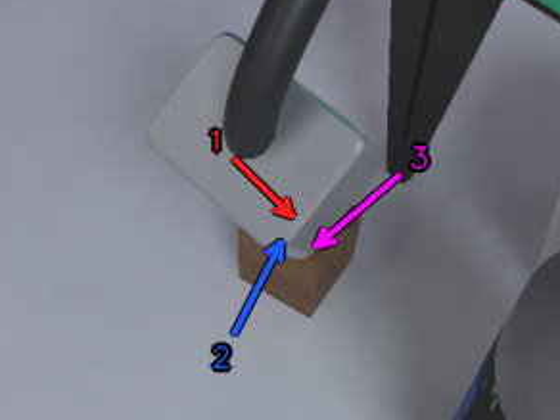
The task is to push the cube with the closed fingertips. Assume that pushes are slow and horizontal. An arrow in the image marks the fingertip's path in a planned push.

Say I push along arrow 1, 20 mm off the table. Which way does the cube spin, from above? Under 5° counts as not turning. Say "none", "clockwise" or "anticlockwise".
clockwise
